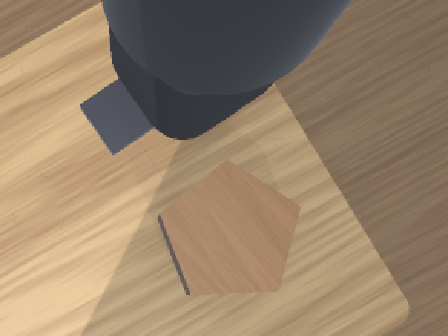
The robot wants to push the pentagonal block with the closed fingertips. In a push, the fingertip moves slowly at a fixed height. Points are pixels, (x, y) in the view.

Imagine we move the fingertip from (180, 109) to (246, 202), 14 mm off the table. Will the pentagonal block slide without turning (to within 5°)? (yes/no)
no
